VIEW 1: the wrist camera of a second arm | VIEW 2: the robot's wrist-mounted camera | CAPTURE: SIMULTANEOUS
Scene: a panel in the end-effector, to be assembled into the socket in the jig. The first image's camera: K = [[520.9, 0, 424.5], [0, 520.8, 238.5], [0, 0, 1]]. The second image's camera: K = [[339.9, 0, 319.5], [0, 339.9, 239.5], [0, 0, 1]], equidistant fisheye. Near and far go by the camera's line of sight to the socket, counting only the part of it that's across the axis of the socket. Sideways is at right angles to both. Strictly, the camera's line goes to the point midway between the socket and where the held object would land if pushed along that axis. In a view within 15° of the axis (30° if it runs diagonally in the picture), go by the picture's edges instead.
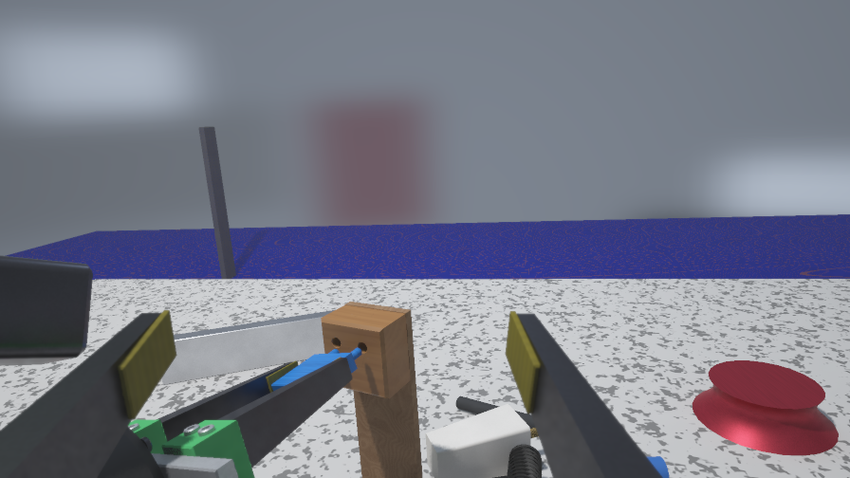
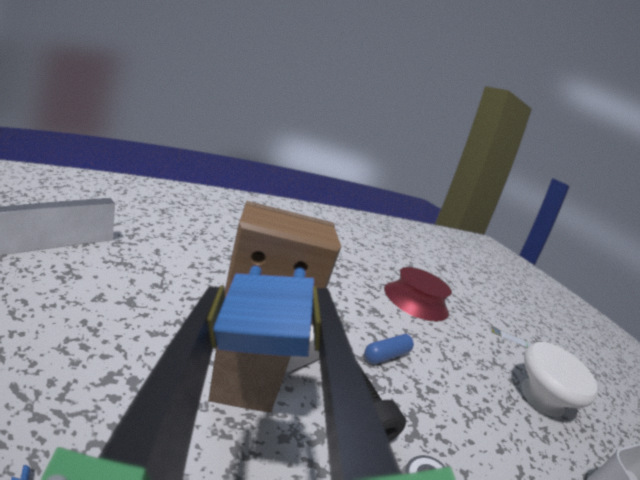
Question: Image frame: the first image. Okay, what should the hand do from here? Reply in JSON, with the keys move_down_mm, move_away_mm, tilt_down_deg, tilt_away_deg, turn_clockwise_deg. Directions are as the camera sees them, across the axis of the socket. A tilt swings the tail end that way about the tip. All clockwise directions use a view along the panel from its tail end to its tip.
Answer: {"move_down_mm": -2.3, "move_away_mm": -1.5, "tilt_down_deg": -3, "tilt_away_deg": -8, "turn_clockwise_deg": 15}
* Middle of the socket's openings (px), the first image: (349, 345)
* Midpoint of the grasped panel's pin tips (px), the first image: (348, 351)
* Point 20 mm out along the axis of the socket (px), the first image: (323, 362)
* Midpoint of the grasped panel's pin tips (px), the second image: (278, 271)
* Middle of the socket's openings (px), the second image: (279, 262)
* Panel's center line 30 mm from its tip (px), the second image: (265, 326)
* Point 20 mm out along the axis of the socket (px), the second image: (278, 291)
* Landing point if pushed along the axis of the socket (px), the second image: (278, 269)
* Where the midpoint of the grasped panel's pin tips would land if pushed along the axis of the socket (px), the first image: (349, 350)

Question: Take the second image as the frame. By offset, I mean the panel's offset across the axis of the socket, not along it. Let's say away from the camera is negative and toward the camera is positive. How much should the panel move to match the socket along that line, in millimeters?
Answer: +2.7 mm

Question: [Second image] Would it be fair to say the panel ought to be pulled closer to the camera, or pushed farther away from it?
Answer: pulled
